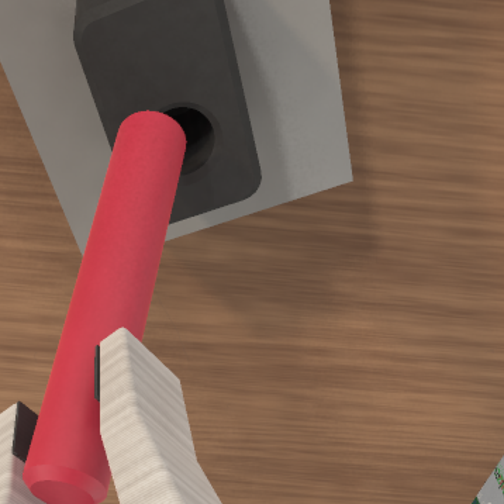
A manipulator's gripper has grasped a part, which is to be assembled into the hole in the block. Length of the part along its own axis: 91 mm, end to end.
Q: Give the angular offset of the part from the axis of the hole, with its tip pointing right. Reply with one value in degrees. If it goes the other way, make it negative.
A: +13.9

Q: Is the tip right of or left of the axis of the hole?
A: left

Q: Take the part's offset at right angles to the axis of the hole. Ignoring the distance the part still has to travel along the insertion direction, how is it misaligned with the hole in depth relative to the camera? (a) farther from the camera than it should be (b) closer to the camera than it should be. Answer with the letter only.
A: b

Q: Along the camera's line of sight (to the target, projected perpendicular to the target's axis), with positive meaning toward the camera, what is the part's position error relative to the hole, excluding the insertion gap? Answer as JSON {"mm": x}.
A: {"mm": 7.7}

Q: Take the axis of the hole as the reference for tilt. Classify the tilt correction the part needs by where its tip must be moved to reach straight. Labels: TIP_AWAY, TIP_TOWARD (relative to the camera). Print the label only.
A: TIP_AWAY
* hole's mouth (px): [180, 145]
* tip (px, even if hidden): [153, 135]
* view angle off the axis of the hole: 24.6°
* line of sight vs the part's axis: 41.1°
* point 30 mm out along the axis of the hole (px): [188, 209]
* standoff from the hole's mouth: 9.2 mm
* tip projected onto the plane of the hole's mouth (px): [151, 117]
